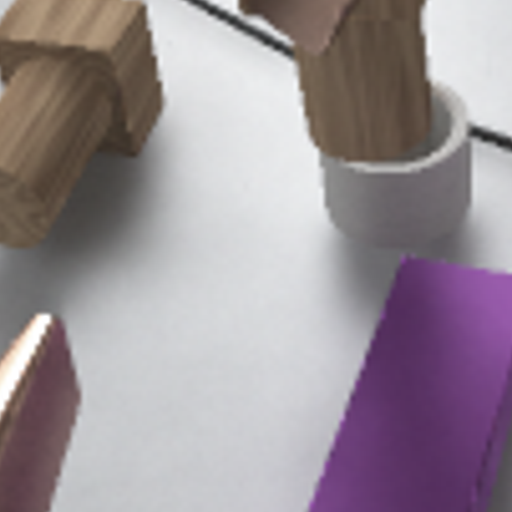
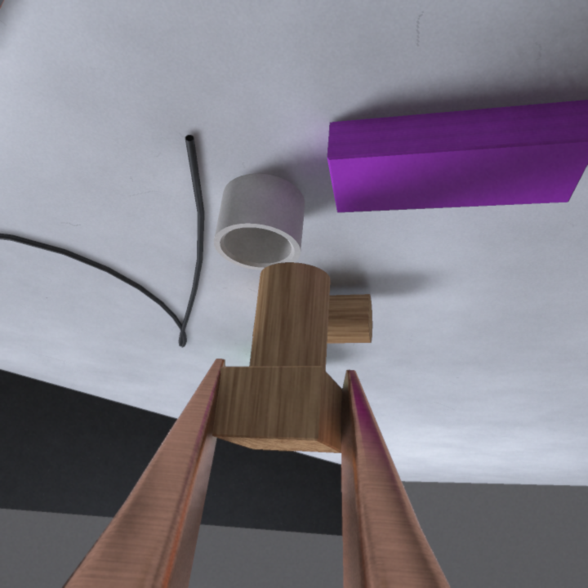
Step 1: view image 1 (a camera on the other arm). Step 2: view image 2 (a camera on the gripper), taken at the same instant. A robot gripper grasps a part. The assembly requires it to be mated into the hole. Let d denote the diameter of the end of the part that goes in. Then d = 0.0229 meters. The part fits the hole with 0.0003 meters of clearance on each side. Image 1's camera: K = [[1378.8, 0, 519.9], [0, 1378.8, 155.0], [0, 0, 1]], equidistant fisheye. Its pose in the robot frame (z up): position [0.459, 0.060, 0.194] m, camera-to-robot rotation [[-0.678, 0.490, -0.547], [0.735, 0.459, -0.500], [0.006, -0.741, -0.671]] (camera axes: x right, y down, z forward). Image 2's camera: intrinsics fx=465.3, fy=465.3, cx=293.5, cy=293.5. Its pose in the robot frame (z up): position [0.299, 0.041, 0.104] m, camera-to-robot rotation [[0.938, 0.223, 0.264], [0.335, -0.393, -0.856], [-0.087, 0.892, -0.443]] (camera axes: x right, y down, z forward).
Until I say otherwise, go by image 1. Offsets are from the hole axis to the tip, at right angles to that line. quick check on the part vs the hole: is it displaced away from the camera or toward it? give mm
toward the camera, 13.9 mm
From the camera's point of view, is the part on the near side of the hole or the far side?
The near side.
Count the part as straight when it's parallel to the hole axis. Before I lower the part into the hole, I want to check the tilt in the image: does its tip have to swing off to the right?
No
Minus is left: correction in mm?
4.2 mm
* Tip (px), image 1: (370, 120)
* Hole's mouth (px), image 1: (392, 120)
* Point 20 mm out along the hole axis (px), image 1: (386, 38)
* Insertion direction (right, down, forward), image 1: [-0.01, 0.74, 0.67]
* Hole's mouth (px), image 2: (257, 248)
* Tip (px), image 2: (295, 278)
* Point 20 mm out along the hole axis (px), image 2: (249, 301)
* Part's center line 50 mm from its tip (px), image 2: (281, 438)
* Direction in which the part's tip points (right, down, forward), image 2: [0.08, -0.91, 0.40]
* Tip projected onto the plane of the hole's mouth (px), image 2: (298, 246)
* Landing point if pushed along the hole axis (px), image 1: (374, 170)
